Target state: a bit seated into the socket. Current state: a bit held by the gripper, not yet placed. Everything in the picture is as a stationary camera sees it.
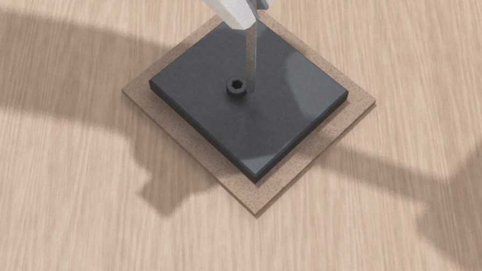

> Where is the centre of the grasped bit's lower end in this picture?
(250, 90)
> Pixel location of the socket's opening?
(236, 84)
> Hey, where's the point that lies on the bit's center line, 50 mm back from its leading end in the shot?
(251, 28)
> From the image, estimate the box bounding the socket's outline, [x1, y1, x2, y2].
[231, 80, 242, 88]
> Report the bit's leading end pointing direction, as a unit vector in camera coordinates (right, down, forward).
[0.00, 0.45, 0.89]
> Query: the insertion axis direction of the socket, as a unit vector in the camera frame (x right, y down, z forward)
[0.00, 0.46, 0.89]
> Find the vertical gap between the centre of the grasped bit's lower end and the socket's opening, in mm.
2 mm
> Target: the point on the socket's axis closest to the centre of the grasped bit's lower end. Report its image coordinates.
(236, 82)
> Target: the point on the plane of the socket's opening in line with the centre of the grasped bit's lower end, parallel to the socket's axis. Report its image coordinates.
(250, 91)
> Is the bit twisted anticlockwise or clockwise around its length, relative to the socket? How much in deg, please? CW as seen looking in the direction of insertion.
Can't tell exactly from this view: somewhere between 2° anticlockwise and 31° anticlockwise. A closer look or another angle would help.
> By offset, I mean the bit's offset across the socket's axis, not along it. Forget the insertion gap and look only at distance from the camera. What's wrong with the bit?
Too close to the camera.
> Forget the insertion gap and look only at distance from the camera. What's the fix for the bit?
Move it away from the camera.
